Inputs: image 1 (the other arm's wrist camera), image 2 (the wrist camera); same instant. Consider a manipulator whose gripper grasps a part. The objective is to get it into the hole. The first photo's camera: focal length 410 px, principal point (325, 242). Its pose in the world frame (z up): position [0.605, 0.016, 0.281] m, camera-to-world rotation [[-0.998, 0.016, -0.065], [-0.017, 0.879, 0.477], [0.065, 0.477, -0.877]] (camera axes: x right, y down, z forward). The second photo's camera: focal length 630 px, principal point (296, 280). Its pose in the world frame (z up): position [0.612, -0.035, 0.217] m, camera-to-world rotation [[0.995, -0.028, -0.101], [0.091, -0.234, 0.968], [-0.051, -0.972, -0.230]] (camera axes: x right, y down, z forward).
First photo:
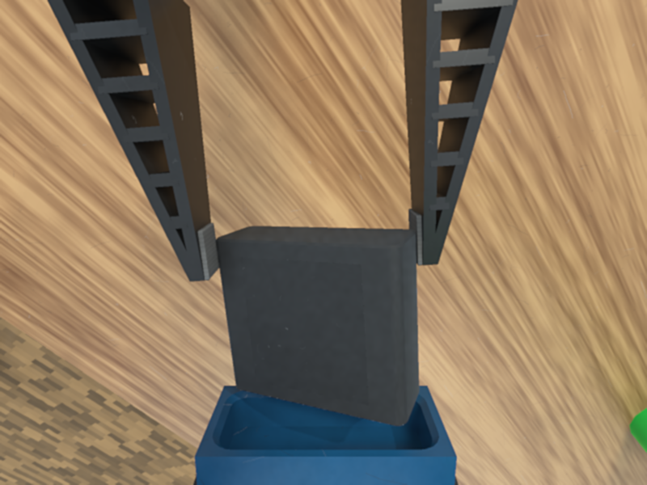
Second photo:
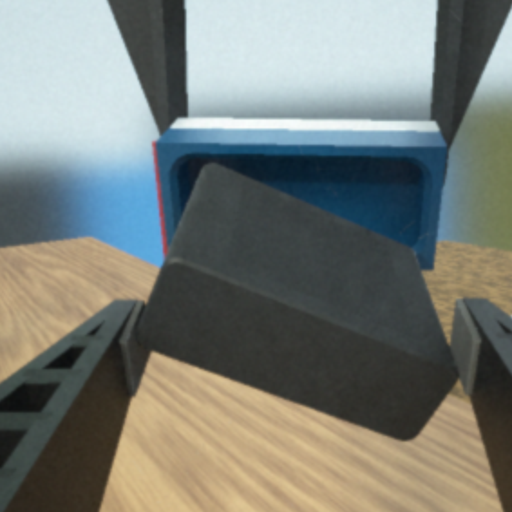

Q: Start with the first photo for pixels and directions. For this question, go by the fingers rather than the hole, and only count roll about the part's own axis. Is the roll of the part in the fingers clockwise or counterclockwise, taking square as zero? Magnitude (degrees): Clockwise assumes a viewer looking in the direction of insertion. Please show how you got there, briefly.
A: Across its leading end, its midline runs from (251, 373) to (411, 407)
Square in the fingers, that would run from (236, 394) to (412, 383)
So it's rolled about 25° clockwise
Answer: 25° clockwise
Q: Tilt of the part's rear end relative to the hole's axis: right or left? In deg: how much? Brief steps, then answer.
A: Leading end at (324, 388)
30 mm back along its center line: (316, 299)
If it were straight, that would be at (324, 299)
The difference has a component of 7.4 px left
At about 3.38 px/mm, that's 7.4 / 3.38 = 2.2 mm
Its rear end leans asin(2.2 / 30) = 4° that way, so its leading end points right
Answer: 4° left
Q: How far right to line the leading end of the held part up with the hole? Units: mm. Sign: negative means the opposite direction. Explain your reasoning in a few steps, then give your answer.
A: Leading end at (324, 388), hole at (325, 416)
Gap along the axis ≈ 5.5 mm
Pushed straight in, it lands at (324, 404)
Its miss has a component of 1.5 px left
Scale that way ≈ 3.24 px/mm
Offset = 1.5 / 3.24 = 0.5 mm
Answer: +0.5
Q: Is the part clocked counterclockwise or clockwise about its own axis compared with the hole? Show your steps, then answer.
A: Across its leading end, its midline runs from (251, 373) to (411, 407)
Matched to the hole, that would run from (236, 394) to (412, 383)
So it's rolled about 25° clockwise
Answer: clockwise
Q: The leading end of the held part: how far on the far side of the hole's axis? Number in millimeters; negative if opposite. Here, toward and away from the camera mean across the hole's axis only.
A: +6.0
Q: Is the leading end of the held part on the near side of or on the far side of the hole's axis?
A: far side
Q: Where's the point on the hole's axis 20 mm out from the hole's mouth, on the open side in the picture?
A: (325, 356)
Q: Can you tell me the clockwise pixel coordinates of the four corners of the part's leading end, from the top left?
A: (235, 388), (266, 360), (418, 389), (403, 427)
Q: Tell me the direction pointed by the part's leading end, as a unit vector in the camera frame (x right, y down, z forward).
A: [0.07, 0.97, 0.23]
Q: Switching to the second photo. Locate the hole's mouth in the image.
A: (299, 208)
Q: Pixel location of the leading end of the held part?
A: (299, 239)
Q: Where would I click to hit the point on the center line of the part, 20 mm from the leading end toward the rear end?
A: (299, 278)
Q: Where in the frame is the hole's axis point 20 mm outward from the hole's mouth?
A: (292, 242)
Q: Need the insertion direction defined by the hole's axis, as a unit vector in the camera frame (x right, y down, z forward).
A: [0.08, -0.47, 0.88]
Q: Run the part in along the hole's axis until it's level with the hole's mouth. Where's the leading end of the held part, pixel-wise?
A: (301, 230)
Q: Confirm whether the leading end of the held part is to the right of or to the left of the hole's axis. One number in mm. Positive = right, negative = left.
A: +1.5
